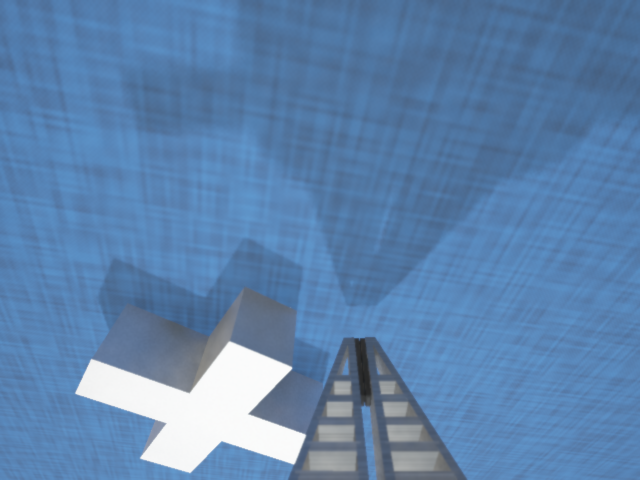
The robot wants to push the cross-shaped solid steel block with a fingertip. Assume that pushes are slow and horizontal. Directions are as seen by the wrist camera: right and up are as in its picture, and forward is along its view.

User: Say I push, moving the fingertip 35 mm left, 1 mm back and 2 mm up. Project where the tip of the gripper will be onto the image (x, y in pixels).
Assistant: (252, 337)

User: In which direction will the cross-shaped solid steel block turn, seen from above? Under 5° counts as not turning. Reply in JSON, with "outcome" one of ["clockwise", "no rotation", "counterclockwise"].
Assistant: {"outcome": "counterclockwise"}

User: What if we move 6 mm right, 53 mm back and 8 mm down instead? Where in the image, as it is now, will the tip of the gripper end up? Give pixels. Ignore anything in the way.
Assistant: (425, 470)
